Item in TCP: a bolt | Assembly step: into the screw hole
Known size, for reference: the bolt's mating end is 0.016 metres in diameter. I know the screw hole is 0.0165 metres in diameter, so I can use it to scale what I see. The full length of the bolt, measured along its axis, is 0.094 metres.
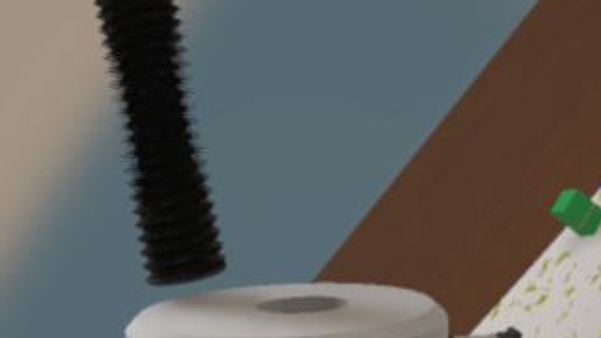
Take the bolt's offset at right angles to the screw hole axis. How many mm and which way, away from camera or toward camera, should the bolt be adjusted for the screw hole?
12.7 mm toward the camera.
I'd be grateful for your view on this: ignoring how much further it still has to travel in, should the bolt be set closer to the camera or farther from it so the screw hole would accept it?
closer
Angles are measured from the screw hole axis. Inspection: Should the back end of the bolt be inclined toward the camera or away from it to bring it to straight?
The back end should be inclined 2° away from the camera.
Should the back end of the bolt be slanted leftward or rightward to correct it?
It should be slanted rightward.
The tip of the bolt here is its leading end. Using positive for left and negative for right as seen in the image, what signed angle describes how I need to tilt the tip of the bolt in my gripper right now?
7°
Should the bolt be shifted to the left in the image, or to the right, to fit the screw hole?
It should be shifted to the right.
